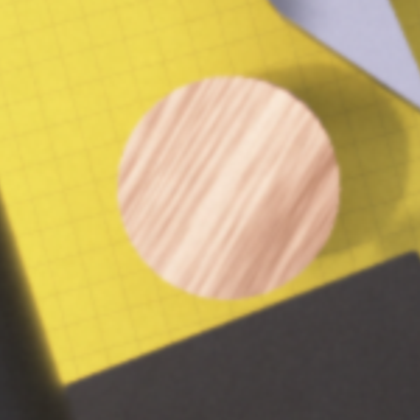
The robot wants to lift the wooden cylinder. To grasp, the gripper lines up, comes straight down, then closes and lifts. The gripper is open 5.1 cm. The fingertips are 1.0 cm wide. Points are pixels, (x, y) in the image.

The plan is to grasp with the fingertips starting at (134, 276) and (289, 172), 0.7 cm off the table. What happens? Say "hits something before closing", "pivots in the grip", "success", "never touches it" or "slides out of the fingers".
hits something before closing
